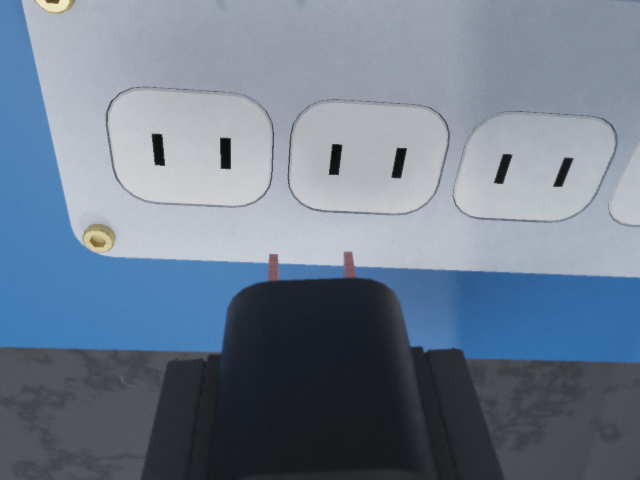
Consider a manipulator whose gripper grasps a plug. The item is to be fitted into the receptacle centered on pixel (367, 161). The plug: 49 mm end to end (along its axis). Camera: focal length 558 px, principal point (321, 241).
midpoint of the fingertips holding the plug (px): (316, 376)
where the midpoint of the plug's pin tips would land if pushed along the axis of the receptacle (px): (307, 197)
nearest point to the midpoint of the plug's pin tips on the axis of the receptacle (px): (382, 225)
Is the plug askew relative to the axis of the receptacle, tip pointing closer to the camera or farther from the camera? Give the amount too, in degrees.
0°
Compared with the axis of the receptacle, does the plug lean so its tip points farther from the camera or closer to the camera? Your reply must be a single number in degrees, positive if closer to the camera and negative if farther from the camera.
0
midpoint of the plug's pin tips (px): (311, 265)
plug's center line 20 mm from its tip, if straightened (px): (315, 352)
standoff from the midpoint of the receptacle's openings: 22 mm
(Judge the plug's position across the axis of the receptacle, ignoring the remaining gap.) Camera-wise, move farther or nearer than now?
Nearer
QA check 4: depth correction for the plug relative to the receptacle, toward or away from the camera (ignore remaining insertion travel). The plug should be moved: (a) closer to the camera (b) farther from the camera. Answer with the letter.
a
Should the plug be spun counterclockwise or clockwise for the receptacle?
Clockwise
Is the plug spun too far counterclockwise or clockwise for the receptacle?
Counterclockwise
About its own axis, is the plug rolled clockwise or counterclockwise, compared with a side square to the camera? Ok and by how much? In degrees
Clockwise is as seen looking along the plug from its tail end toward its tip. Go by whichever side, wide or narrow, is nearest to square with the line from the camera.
1° clockwise
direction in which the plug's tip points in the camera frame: [-0.05, -0.60, 0.80]
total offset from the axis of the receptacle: 14 mm
